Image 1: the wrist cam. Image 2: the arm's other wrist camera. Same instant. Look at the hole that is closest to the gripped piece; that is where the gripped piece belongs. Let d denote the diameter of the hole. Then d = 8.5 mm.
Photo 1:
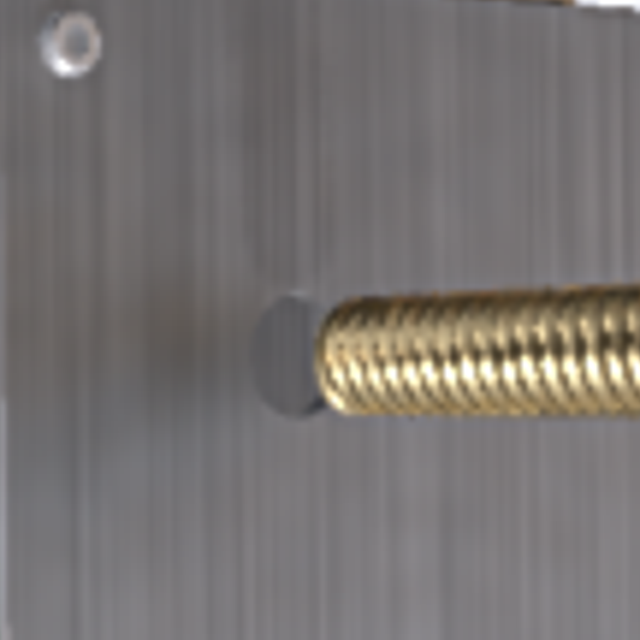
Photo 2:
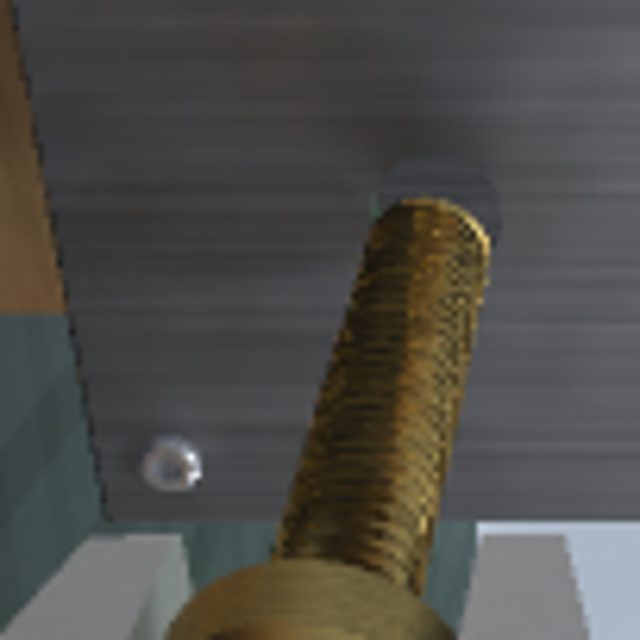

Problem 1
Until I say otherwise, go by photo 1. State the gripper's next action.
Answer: It's lined up and straight, so push it straight in.

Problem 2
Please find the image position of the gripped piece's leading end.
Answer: [354, 356]

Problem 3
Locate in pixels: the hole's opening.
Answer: [297, 356]

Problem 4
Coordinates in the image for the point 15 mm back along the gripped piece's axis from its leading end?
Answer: [534, 352]

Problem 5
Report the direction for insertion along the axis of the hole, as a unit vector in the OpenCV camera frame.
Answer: [-0.48, 0.01, 0.88]

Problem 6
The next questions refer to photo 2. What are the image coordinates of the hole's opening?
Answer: [438, 212]

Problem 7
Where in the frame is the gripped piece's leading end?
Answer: [429, 249]

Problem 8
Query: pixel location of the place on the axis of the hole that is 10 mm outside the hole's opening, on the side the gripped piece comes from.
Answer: [421, 282]

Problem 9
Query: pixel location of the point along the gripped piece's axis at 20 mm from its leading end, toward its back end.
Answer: [389, 405]

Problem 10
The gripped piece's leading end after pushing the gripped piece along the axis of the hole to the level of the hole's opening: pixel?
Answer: [438, 212]

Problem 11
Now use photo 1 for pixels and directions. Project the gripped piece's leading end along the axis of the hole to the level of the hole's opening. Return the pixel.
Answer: [297, 356]
